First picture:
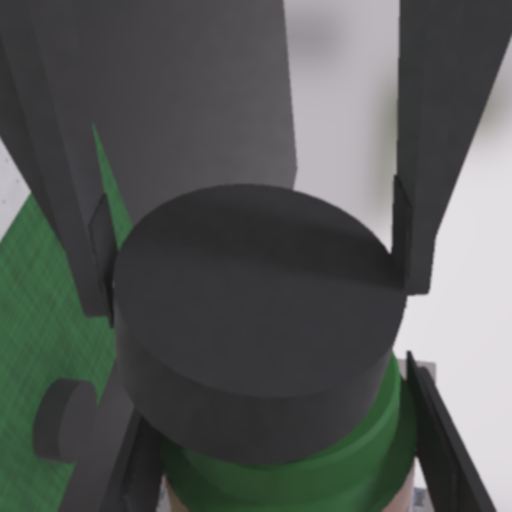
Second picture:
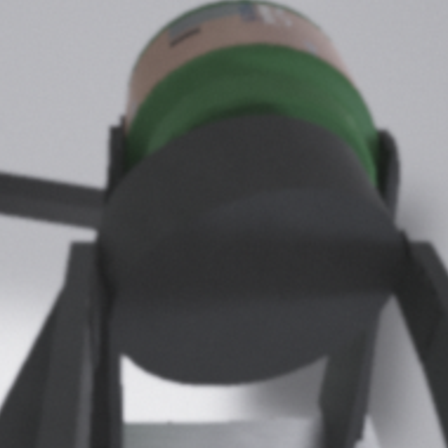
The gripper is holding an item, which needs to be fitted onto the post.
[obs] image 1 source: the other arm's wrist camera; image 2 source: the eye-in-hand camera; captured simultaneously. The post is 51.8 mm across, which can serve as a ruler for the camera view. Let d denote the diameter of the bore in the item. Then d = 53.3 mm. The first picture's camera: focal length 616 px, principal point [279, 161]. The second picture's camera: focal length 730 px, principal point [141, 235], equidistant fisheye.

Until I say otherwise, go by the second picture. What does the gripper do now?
Swing the item's tail end 8° left and 10° to the near side, pivoting on its leading end. Shift the item 6.3 mm right and 1.7 mm to the far side. Then guide it straight on.
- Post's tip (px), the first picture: [283, 365]
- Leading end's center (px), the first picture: [252, 337]
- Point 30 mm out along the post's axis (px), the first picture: [276, 256]
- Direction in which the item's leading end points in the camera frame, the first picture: [-0.13, 0.82, 0.56]
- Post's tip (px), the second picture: [261, 203]
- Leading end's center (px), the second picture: [235, 227]
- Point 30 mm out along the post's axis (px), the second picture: [281, 298]
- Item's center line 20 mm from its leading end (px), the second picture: [262, 301]
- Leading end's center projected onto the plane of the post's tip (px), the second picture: [231, 202]
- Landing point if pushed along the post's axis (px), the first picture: [254, 366]
